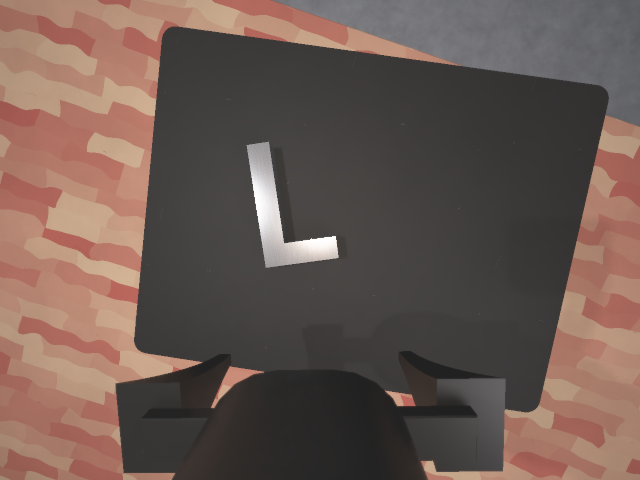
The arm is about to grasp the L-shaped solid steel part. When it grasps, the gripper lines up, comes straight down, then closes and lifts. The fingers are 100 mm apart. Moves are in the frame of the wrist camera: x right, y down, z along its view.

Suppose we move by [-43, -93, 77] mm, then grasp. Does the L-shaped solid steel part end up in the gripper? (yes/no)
yes

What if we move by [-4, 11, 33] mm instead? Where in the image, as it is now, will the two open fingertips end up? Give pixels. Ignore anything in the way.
[241, 352] and [379, 350]

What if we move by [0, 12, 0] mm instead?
[231, 378] and [398, 376]

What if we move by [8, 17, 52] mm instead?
[263, 349] and [388, 347]

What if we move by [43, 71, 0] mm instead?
[303, 477] and [472, 476]

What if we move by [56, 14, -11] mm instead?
[324, 392] and [506, 390]

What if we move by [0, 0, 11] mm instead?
[237, 350] and [393, 347]

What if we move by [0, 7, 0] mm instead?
[231, 370] and [398, 367]
